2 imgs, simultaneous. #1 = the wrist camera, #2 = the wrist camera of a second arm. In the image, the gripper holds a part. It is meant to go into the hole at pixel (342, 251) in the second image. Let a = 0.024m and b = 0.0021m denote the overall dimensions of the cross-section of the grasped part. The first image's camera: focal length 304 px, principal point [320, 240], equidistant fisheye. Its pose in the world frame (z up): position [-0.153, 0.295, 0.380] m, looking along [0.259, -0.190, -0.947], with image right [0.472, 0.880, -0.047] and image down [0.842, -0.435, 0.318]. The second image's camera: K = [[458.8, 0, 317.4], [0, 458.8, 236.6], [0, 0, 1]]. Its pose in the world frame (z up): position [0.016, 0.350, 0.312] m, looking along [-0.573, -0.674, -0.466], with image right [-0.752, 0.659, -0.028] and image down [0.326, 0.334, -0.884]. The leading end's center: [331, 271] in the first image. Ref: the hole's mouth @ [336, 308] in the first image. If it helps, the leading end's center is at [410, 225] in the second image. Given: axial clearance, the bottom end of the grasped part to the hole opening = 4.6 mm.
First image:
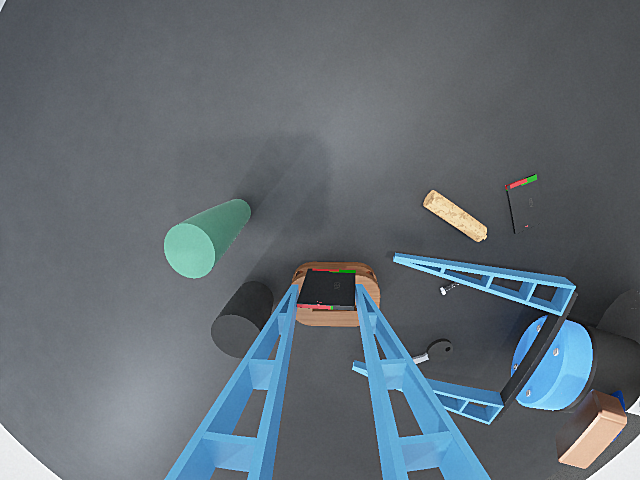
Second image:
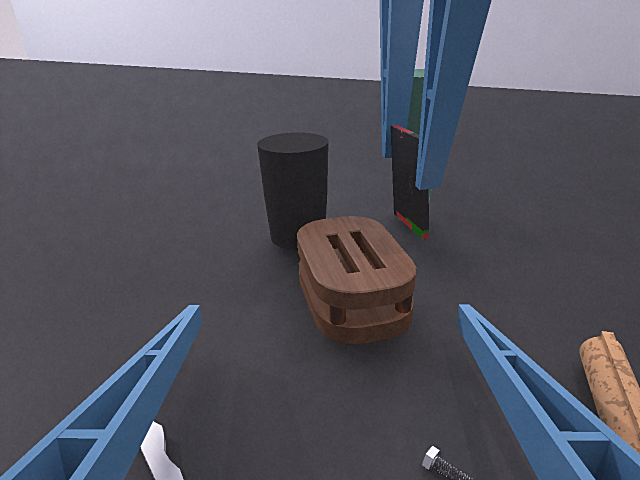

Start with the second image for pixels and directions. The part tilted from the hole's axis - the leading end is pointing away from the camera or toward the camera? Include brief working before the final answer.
If it were straight, the part would be seen about 64° from end-on
It's seen about 66° from end-on
Its tail end leans 66 - 64 = 2° away from the camera, so its leading end points toward the camera
Answer: Toward
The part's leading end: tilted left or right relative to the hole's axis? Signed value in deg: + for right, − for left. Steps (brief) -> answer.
Leading end at [410, 225]
30 mm back along its center line: [408, 137]
If it were straight, that would be at [416, 138]
The difference has a component of 8.2 px left
At about 3.28 px/mm, that's 8.2 / 3.28 = 2.5 mm
Its tail end leans asin(2.5 / 30) = 5° that way, so its leading end points right
Answer: +5
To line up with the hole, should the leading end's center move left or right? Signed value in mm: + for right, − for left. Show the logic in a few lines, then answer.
Leading end at [410, 225], hole at [342, 251]
Gap along the axis ≈ 4.6 mm
Pushed straight in, it lands at [409, 237]
Its miss has a component of 66.5 px right
Scale that way ≈ 3.0 px/mm
Offset = 66.5 / 3.0 = 22.2 mm
Answer: -22.2
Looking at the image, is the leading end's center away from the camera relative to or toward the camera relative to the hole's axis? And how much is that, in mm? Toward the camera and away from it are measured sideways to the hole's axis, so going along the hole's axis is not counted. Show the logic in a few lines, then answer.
The second image: leading end at [410, 225], hole at [342, 251]
The first image: leading end at [331, 271], hole at [336, 308]
Let g be the gap along the axis, d the offset away from the second image's camera, and s the offset to the right in the second image
s ≈ 22.1 mm
In the second image it looks 8.7 mm out along the axis: 0.87 g + 0.49 d - 0.04 s = 8.7
In the first image it looks -2.3 mm across the axis (right is positive): -0.93 d + 0.37 s = -2.3
Solving: g = 4.7 mm, d = 11.3 mm
Answer: Away, 11.3 mm
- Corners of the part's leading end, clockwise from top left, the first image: [308, 268], [355, 270], [355, 273], [308, 271]
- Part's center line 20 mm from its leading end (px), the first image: [328, 292]
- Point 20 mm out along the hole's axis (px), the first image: [336, 329]
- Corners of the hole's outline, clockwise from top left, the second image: [326, 234], [337, 233], [360, 270], [347, 272]
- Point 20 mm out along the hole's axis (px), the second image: [342, 195]
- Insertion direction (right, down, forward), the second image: [0.03, 0.88, 0.47]
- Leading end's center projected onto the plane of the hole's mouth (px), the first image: [331, 267]
